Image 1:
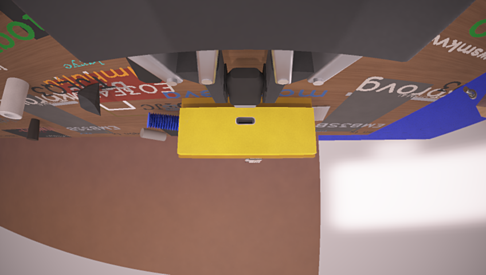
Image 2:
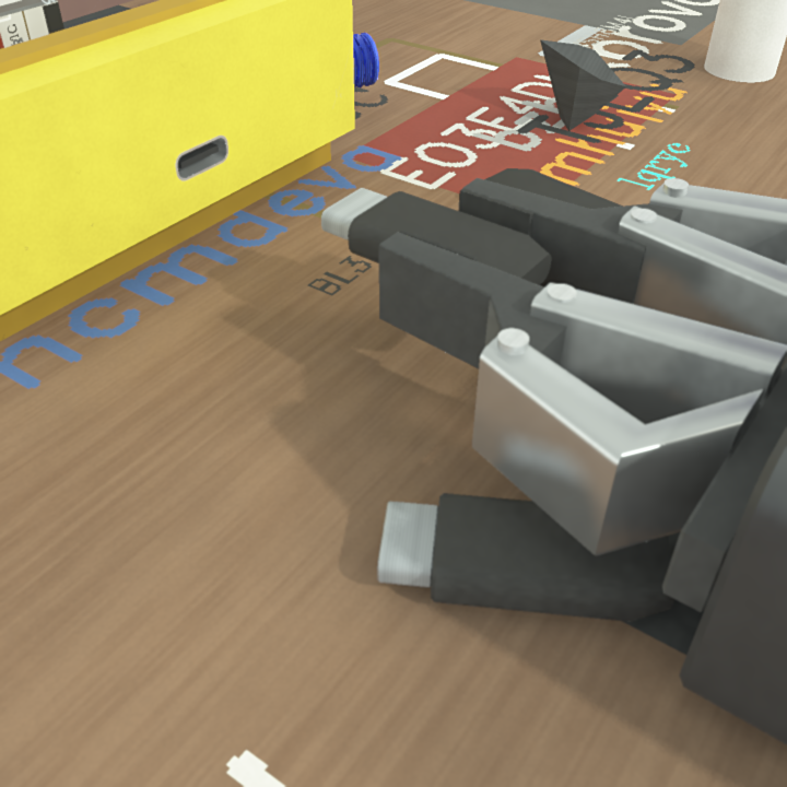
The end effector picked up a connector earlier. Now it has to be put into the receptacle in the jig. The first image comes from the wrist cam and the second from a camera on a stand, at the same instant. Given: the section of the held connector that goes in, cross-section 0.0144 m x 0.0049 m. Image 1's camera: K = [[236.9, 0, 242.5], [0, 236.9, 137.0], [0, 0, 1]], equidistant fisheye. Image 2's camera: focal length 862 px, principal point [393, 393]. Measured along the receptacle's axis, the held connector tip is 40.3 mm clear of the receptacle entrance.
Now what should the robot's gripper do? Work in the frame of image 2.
It's lined up and straight, so guide it straight in.
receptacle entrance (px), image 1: [245, 120]
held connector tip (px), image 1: [245, 104]
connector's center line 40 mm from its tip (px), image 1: [245, 76]
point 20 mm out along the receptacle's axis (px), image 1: [245, 113]
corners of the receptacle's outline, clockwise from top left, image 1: [236, 117], [254, 117], [254, 124], [236, 124]
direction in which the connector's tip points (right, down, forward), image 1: [0.01, 0.20, 0.98]
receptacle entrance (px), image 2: [202, 157]
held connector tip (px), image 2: [343, 208]
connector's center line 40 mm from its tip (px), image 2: [513, 272]
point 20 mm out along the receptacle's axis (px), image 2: [268, 182]
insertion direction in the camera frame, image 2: [-0.81, -0.39, 0.45]
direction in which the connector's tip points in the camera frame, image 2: [-0.81, -0.39, 0.45]
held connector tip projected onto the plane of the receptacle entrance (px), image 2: [203, 156]
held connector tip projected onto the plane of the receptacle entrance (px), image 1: [245, 121]
